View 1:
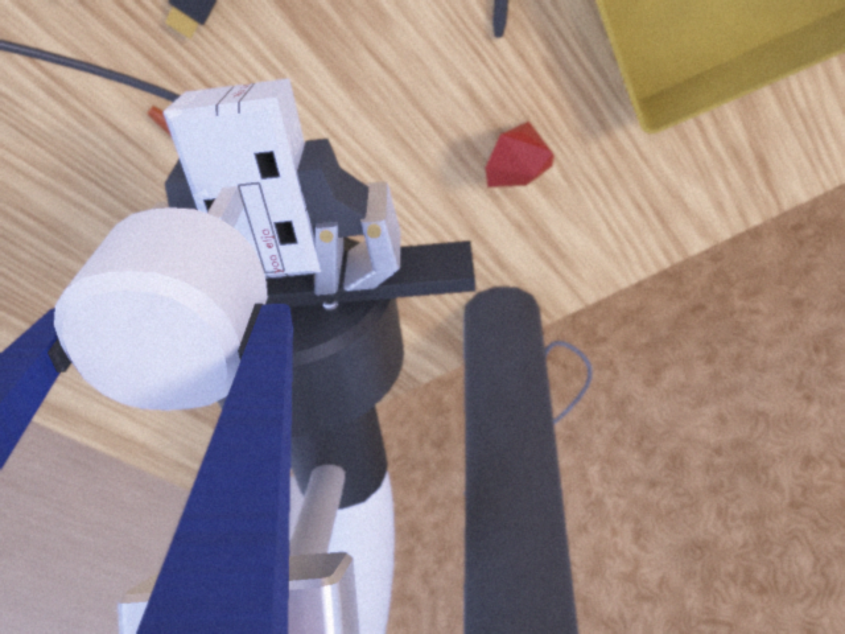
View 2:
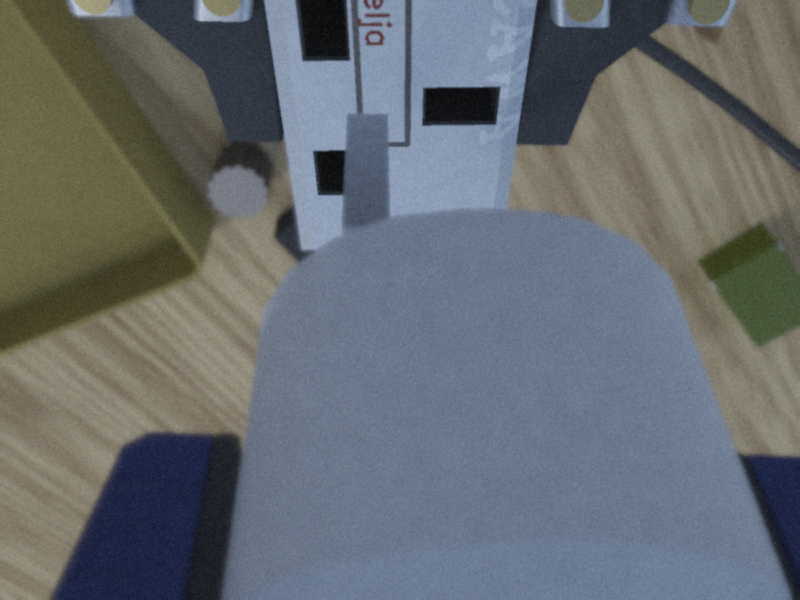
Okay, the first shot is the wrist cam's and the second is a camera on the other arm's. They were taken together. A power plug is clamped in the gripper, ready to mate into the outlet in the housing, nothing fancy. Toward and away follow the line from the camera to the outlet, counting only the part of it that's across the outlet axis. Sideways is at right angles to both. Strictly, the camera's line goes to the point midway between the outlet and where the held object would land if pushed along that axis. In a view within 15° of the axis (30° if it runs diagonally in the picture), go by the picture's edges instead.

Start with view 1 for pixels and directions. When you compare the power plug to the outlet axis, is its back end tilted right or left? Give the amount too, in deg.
2° right
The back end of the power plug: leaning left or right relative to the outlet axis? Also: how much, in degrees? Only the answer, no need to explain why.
2° right
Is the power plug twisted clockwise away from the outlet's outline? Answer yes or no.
Yes
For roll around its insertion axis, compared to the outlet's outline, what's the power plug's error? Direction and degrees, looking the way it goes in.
Clockwise 2°
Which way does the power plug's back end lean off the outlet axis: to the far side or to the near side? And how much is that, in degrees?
2° to the far side
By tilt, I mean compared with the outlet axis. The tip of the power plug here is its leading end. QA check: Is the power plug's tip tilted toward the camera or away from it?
The tip is tilted 2° toward the camera.
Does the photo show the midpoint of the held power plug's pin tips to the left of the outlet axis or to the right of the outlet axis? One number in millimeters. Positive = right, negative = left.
-4.2
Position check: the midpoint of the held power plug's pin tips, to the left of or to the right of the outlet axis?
Left
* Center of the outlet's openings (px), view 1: (246, 203)
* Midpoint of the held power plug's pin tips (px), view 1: (209, 235)
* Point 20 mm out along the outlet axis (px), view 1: (229, 234)
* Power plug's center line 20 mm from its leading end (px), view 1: (188, 276)
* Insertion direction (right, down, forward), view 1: [0.00, -0.57, 0.82]
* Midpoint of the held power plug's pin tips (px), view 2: (450, 221)
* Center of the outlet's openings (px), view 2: (403, 107)
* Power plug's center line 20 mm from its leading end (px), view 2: (464, 359)
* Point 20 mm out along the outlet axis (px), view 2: (406, 212)
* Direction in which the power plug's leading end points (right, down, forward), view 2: [-0.02, -0.73, 0.68]
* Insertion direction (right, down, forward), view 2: [-0.02, -0.76, 0.65]
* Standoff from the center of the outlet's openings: 20.8 mm
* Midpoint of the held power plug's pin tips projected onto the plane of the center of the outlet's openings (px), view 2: (441, 111)
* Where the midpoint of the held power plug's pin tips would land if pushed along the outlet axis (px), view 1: (229, 203)
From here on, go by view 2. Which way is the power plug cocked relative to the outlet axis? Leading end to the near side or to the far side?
Far side
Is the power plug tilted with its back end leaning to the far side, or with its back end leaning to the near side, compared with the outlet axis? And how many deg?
3° to the near side
